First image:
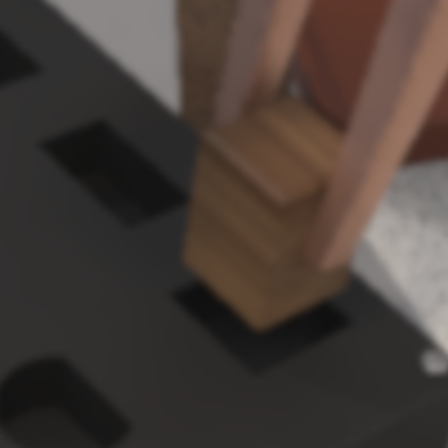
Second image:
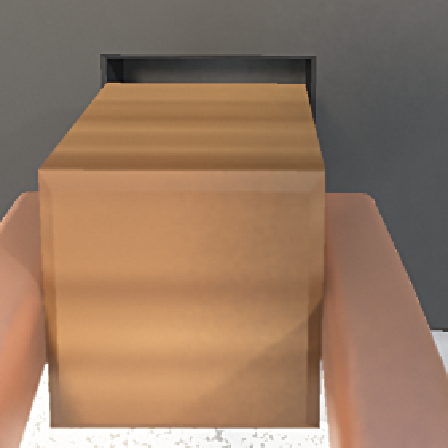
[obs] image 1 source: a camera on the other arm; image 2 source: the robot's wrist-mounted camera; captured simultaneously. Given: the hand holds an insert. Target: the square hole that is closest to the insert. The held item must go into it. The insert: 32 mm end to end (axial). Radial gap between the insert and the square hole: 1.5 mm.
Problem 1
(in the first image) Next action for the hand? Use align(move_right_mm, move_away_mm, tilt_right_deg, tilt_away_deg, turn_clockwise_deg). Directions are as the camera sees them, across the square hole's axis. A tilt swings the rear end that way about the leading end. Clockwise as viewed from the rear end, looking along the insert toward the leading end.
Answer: align(0.6, 0.3, 0, 0, 0)
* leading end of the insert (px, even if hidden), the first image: [264, 278]
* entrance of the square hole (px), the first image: [262, 308]
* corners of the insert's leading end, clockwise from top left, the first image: [192, 266], [270, 230], [336, 289], [259, 328]
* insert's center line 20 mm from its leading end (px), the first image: [280, 196]
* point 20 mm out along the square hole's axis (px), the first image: [277, 229]
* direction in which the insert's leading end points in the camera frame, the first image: [-0.23, 0.67, 0.70]
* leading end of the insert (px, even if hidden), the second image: [207, 174]
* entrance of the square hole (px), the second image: [209, 158]
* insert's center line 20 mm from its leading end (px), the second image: [194, 246]
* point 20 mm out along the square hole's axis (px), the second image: [197, 220]
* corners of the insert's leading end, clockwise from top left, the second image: [119, 91], [293, 92], [291, 254], [124, 254]
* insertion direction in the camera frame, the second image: [-0.01, -0.20, 0.98]
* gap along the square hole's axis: 7.9 mm
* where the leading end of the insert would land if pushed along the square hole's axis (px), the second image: [211, 153]
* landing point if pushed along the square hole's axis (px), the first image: [259, 308]
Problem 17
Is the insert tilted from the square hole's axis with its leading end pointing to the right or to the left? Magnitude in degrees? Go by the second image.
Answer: 0°
